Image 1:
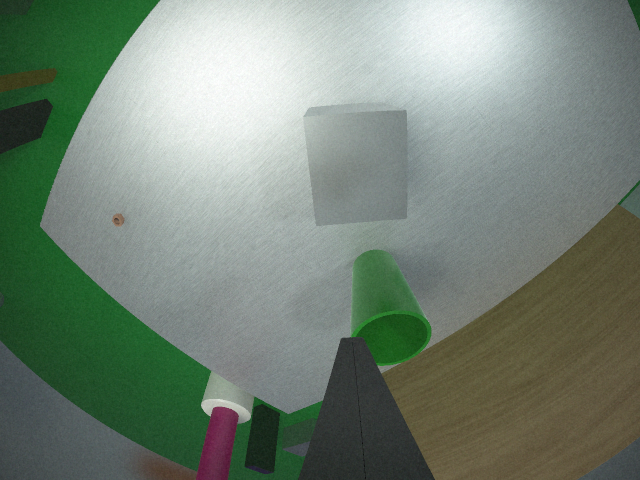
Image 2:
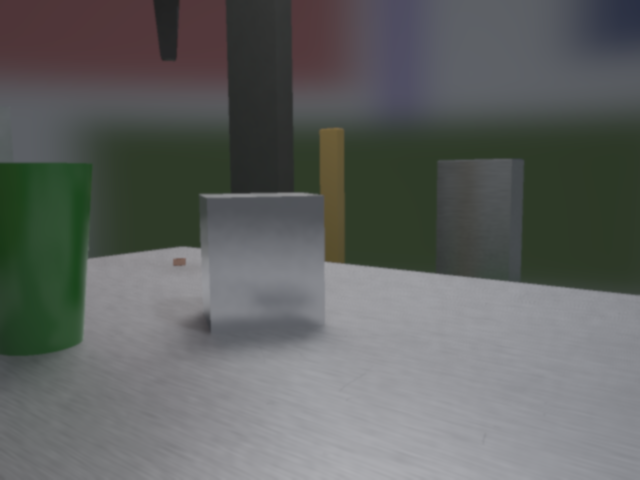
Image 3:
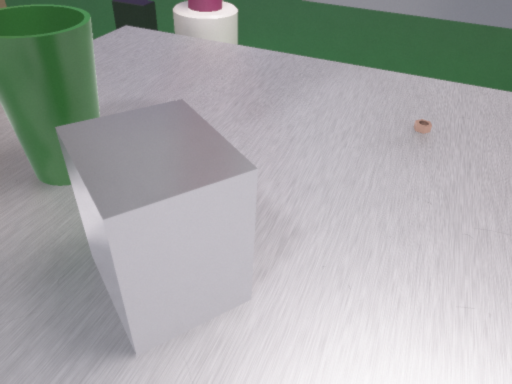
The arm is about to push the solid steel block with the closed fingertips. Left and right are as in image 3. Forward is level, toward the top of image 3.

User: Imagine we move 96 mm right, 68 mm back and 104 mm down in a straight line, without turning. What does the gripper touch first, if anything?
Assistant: Nothing
